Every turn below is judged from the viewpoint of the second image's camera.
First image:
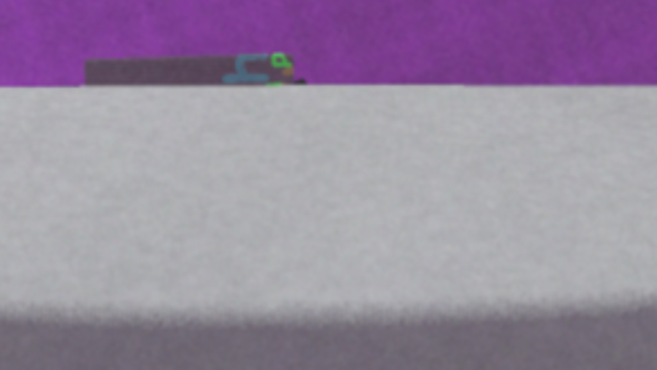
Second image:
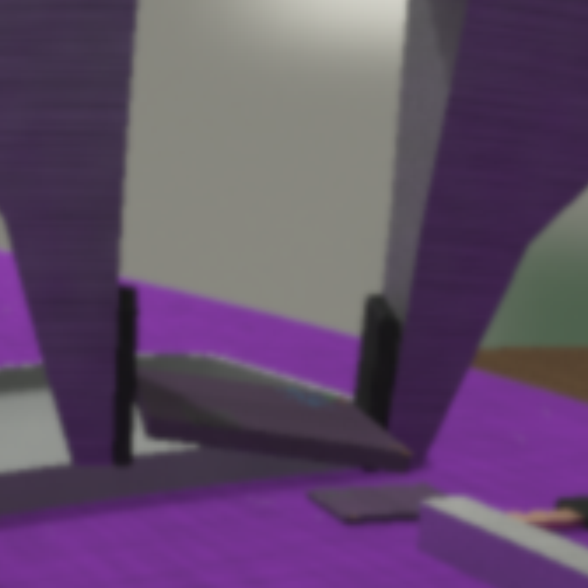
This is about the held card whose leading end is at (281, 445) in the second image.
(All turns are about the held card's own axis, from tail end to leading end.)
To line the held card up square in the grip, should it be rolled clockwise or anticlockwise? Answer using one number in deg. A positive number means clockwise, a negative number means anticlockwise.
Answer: -6.7
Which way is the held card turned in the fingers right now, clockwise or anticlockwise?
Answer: Clockwise
